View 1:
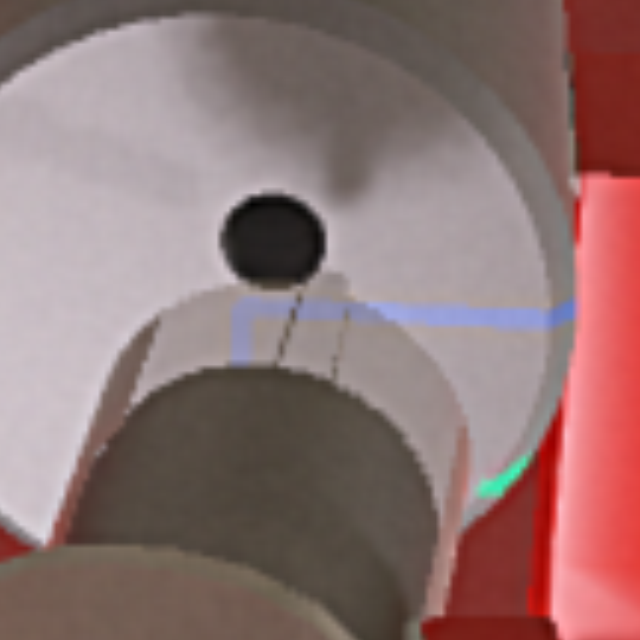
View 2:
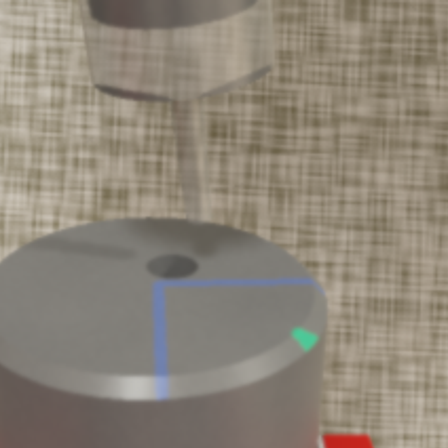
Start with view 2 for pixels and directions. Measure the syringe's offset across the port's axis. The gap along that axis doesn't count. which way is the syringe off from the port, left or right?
right
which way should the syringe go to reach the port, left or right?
left
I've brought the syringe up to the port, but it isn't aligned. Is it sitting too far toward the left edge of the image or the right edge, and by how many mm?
The right edge, 3.4 mm
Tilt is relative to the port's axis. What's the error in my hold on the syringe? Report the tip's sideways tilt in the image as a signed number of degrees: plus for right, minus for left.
5.9°
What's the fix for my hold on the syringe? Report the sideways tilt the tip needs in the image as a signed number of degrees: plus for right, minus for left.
-5.9°
